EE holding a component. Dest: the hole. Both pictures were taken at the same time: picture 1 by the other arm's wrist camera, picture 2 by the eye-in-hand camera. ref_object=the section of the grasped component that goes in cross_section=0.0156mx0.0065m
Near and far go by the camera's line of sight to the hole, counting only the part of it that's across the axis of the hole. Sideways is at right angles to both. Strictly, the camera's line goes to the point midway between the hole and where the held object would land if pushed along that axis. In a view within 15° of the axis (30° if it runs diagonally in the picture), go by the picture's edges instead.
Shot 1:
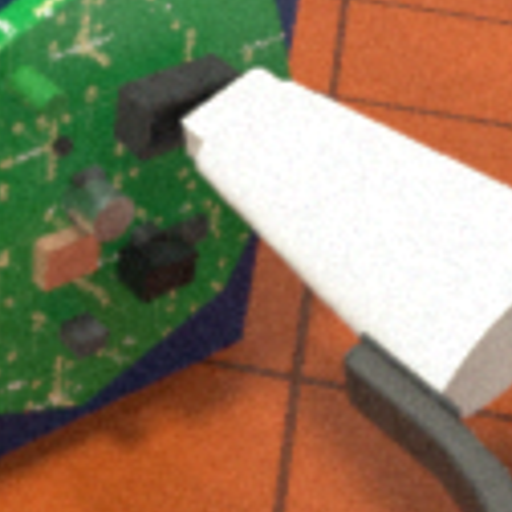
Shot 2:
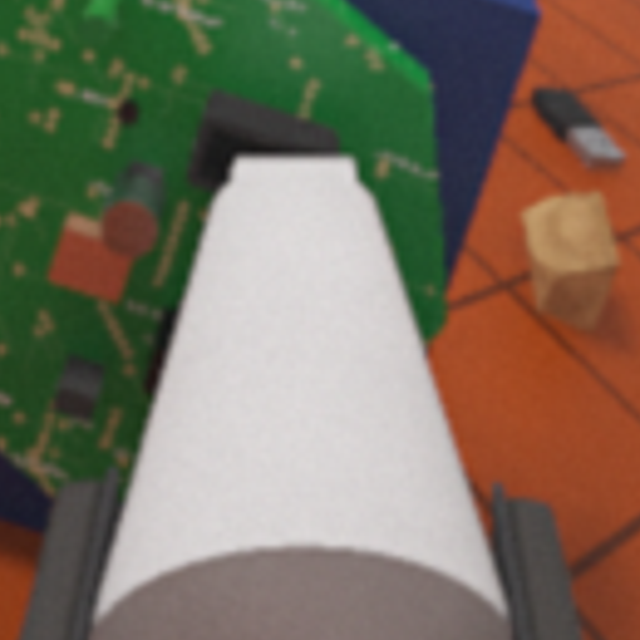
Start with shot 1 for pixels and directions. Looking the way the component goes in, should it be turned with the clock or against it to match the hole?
With it
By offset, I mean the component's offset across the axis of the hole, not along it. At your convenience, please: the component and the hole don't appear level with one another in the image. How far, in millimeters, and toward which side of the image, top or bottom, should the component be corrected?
Toward the bottom, 4 mm
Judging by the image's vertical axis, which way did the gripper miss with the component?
Up
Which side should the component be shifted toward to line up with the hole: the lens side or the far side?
the lens side
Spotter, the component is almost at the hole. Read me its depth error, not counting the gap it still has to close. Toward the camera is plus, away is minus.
-2 mm
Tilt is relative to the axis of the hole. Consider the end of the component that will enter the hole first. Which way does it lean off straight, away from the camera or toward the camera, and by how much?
Toward the camera, 3°
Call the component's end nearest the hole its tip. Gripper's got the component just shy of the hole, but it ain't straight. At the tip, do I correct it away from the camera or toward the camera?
Away
